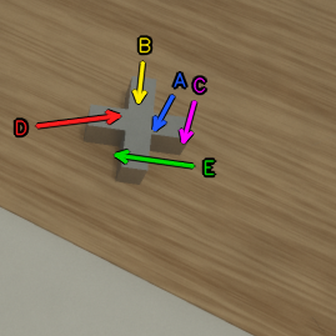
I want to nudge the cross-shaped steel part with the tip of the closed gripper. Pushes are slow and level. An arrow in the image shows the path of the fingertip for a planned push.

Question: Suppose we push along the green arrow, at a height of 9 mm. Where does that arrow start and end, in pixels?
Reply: From (192, 166) to (116, 155)

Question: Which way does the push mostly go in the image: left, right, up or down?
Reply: left

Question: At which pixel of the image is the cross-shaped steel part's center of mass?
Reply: (135, 130)

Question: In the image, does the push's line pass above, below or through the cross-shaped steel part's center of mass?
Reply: Below it

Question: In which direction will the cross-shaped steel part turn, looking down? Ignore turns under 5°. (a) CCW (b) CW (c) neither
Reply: b
